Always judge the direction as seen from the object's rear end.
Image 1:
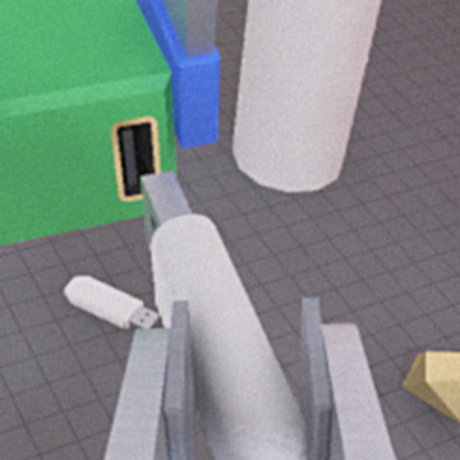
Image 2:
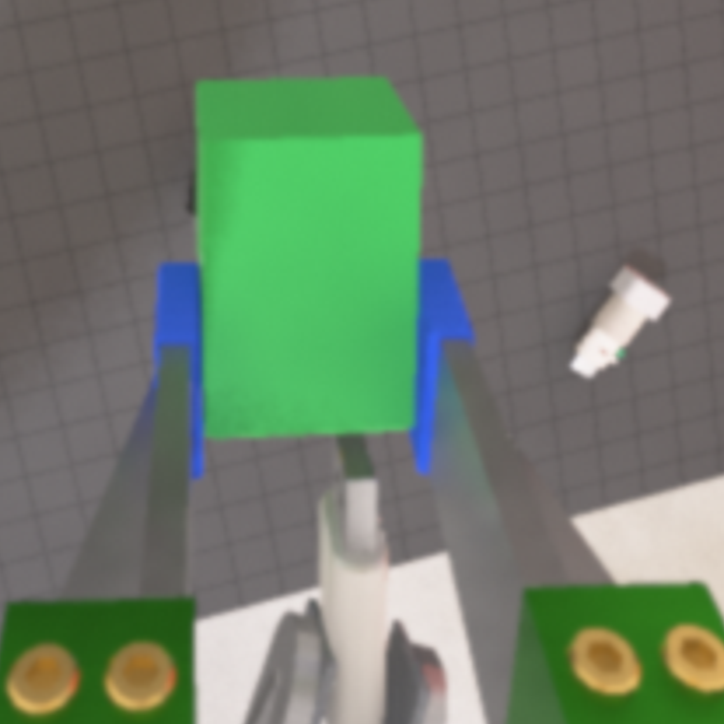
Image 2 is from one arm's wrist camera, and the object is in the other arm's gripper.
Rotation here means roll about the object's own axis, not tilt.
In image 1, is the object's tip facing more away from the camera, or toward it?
away
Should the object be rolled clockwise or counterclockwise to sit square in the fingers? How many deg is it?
counterclockwise, 2 deg
